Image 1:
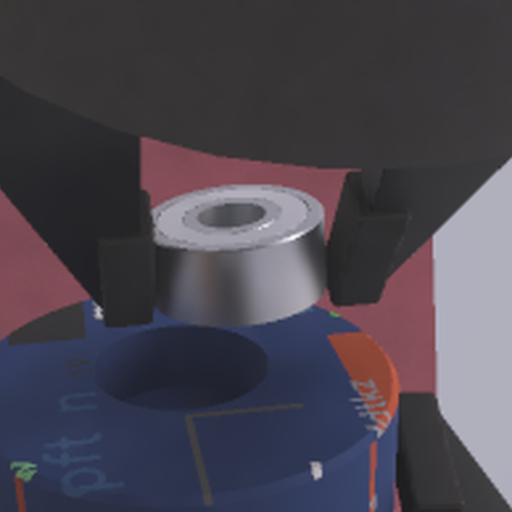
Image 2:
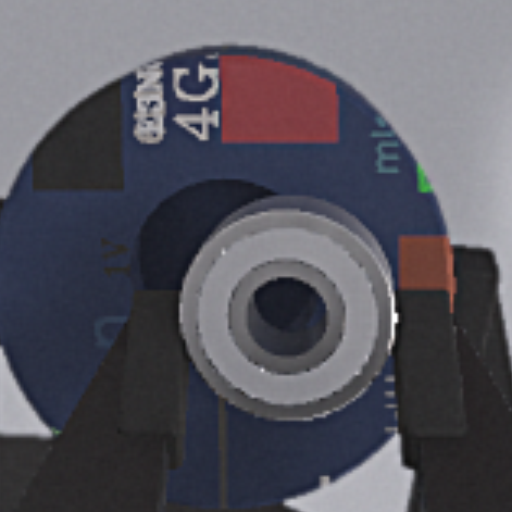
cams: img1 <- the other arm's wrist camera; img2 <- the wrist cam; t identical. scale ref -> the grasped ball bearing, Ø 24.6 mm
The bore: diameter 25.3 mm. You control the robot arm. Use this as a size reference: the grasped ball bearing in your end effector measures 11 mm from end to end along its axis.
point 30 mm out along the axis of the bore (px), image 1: (169, 164)
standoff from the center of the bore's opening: 11.5 mm
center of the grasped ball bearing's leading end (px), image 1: (237, 286)
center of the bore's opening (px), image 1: (180, 364)
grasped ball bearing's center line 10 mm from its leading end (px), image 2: (286, 315)
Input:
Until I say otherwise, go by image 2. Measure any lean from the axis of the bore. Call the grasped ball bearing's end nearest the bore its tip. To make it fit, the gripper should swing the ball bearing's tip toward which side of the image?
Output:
Left
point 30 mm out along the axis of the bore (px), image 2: (212, 335)
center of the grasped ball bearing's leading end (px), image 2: (291, 294)
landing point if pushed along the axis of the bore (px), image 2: (291, 273)
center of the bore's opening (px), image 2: (225, 274)
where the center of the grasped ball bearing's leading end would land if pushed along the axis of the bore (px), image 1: (239, 359)
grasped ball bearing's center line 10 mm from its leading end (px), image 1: (231, 219)
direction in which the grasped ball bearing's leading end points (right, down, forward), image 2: [0.11, -0.13, 0.99]
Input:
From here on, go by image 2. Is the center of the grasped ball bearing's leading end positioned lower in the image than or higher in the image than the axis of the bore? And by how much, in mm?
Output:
higher, 0.1 mm
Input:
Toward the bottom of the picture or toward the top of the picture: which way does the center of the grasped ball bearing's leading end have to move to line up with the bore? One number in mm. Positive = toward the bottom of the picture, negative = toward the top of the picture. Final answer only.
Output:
+0.1
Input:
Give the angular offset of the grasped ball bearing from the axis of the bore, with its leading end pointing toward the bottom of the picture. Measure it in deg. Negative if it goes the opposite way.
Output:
-0.2
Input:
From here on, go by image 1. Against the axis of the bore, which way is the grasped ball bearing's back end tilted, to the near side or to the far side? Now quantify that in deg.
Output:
near side, 0.6 degrees
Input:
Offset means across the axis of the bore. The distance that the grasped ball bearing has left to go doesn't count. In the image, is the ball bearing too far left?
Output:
No
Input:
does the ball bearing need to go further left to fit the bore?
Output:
yes
